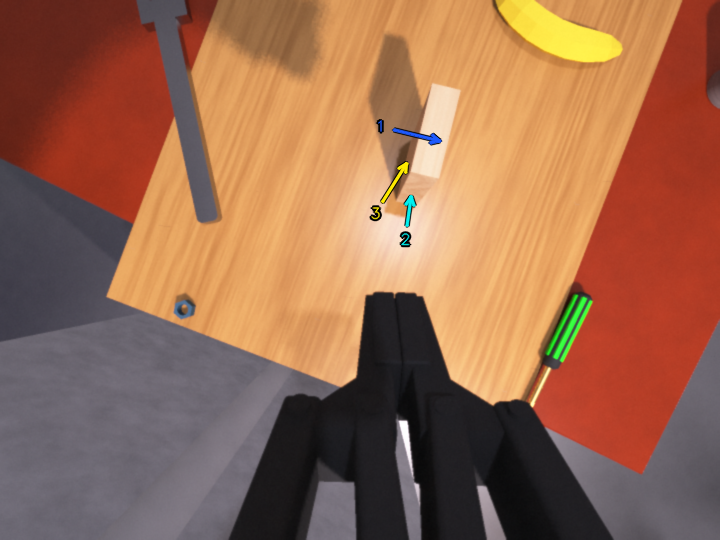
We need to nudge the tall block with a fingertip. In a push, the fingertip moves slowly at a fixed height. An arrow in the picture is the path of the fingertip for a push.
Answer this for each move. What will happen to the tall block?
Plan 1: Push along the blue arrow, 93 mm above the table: It starts to tip over.
